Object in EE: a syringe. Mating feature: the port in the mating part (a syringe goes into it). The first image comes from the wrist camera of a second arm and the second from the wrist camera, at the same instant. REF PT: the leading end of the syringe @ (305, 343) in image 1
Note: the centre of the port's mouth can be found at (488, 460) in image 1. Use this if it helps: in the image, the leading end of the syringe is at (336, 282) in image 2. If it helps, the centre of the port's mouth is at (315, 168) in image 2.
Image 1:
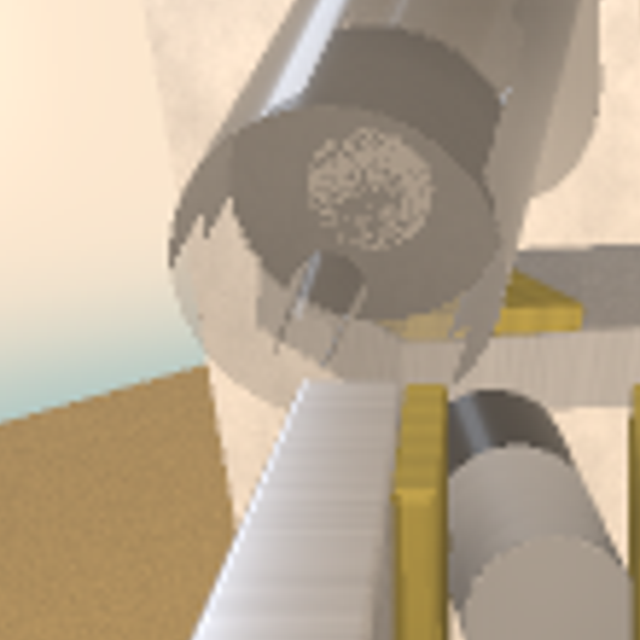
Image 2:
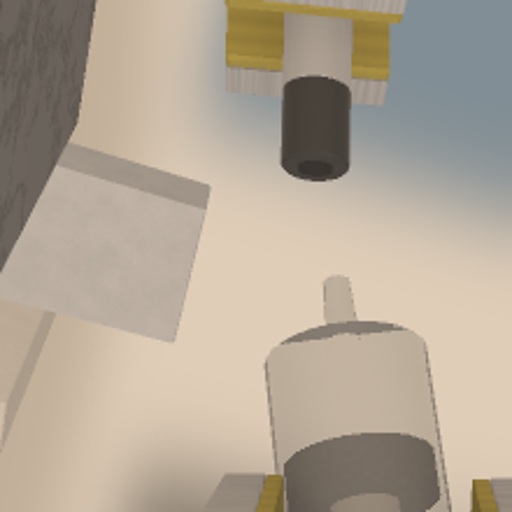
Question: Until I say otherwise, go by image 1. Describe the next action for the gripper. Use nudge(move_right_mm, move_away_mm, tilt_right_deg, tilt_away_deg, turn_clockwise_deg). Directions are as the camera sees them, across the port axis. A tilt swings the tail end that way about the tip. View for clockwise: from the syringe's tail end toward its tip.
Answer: nudge(8.4, 6.4, -15, 3, 0)
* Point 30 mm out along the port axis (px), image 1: (431, 314)
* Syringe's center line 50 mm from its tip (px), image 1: (411, 86)
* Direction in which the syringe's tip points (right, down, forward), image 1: [-0.09, 0.48, -0.87]
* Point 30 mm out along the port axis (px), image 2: (309, 395)
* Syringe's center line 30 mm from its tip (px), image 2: (362, 483)
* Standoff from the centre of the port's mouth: 12 mm
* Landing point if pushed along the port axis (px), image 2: (338, 199)
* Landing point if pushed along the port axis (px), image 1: (319, 404)

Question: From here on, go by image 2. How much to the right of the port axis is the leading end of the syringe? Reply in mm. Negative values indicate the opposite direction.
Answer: 3

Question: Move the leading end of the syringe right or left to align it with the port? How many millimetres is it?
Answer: Left, 3 mm
